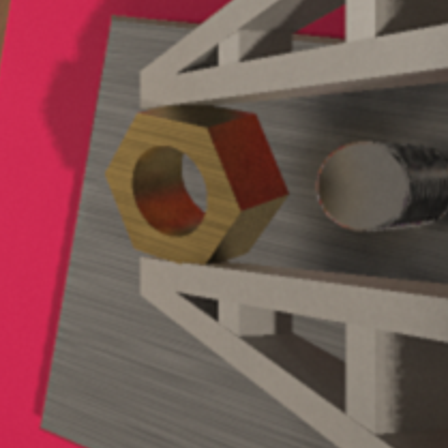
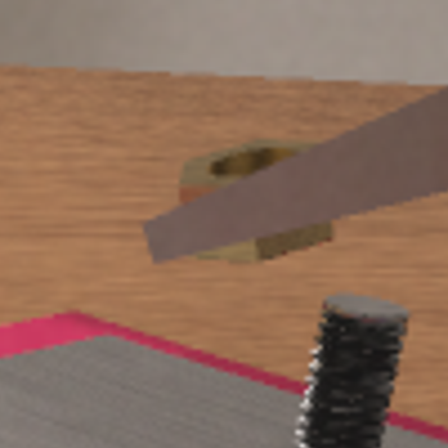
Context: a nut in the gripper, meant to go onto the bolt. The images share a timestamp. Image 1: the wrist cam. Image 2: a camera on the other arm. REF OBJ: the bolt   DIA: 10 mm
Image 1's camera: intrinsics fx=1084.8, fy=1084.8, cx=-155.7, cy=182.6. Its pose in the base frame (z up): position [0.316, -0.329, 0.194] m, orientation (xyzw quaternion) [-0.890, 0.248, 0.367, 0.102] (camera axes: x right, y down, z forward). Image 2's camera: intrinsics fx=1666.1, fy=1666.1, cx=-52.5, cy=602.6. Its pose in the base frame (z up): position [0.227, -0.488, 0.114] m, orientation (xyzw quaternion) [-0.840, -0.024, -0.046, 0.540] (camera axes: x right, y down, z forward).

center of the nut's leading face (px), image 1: (218, 175)
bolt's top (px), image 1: (360, 186)
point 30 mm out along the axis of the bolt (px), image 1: (234, 187)
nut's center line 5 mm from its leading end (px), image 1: (189, 184)
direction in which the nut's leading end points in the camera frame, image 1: [0.83, -0.21, 0.52]
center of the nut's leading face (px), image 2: (261, 236)
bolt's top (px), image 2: (366, 305)
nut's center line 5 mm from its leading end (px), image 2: (257, 193)
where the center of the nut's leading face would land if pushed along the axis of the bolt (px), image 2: (254, 277)
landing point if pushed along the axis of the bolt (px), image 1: (237, 175)

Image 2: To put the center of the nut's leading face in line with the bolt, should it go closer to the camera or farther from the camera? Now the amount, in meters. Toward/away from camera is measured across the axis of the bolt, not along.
0.0052 m closer

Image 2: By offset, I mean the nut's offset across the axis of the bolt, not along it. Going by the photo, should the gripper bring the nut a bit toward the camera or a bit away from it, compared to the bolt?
A bit toward the camera, 5.2 mm.

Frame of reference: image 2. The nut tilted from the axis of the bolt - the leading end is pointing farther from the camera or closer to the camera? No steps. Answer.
farther

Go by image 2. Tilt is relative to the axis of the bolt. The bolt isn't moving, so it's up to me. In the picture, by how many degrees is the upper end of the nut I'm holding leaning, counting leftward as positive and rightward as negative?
15.7°

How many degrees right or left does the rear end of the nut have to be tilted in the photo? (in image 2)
15.7° right.
